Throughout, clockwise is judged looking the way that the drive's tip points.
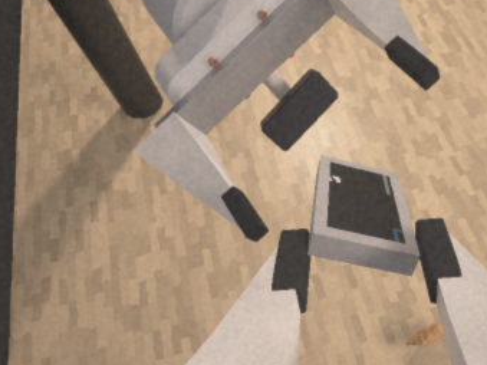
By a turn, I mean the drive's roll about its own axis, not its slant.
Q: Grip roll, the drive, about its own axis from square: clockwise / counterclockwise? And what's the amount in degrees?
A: Clockwise, 20 degrees

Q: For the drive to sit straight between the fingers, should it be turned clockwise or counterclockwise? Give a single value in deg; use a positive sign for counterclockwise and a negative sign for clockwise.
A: 20
